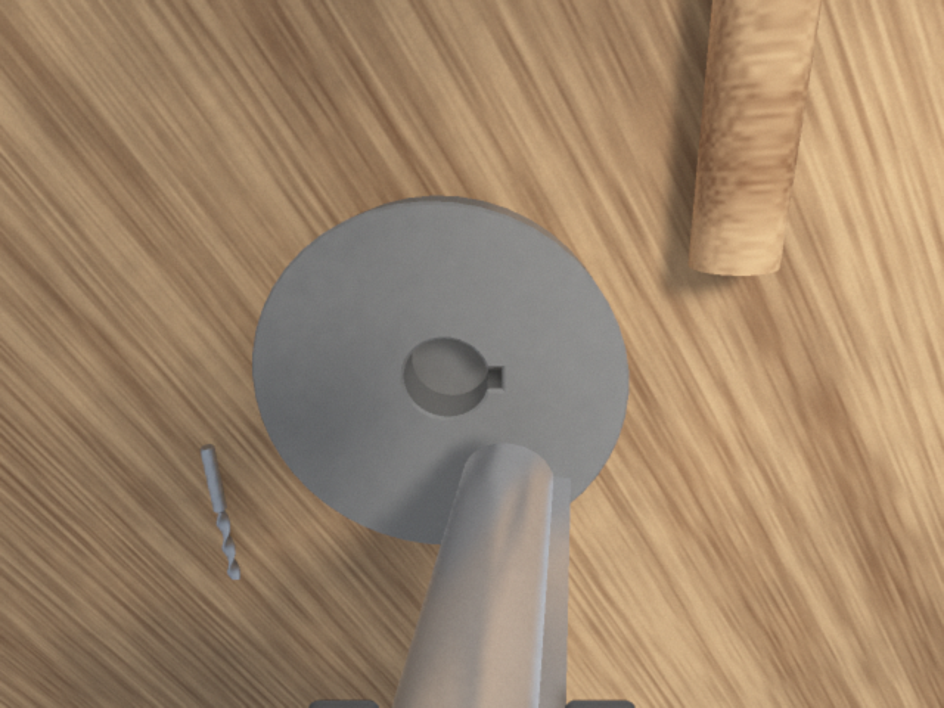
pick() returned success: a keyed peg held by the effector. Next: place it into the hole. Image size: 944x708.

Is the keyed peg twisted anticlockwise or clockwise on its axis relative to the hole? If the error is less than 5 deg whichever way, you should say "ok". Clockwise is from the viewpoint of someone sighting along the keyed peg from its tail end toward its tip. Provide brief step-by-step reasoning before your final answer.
Across its tip, its midline runs from (461,472) to (557,483)
Matched to the hole, that would run from (461,474) to (557,482)
So it's rolled about 2° clockwise
Answer: ok

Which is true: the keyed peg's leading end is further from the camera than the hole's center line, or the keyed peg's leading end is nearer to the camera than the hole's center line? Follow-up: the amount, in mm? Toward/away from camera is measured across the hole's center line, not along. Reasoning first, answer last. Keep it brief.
Tip at (508,477), hole at (445,380)
Gap along the axis ≈ 18.5 mm
Pushed straight in, it lands at (508,440)
Its miss has a component of 53.1 px further from the camera
Scale that way ≈ 3.11 px/mm
Offset = 53.1 / 3.11 = 17.1 mm
Answer: 17.1 mm further

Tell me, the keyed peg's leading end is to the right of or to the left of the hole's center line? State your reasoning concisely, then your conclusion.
Tip at (508,477), hole at (445,380)
Gap along the axis ≈ 18.5 mm
Pushed straight in, it lands at (508,440)
Its miss has a component of 68.8 px to the right
Scale that way ≈ 3.51 px/mm
Offset = 68.8 / 3.51 = 19.6 mm
Answer: Right

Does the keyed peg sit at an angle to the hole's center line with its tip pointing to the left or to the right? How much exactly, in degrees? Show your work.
Tip at (508,477)
50 mm back along its center line: (474,666)
If it were straight, that would be at (510,652)
The difference has a component of 32.7 px to the left
At about 5.85 px/mm, that's 32.7 / 5.85 = 5.6 mm
Its tail end leans asin(5.6 / 50) = 6° that way, so its tip points to the right
Answer: 6 deg right

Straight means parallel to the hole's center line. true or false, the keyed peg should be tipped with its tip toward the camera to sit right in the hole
false

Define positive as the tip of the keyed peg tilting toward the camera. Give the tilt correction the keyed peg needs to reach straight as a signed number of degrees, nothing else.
-6

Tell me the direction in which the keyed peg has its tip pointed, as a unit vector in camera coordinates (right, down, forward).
[0.18, -0.45, 0.88]

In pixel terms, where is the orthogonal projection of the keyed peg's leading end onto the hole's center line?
(437,411)
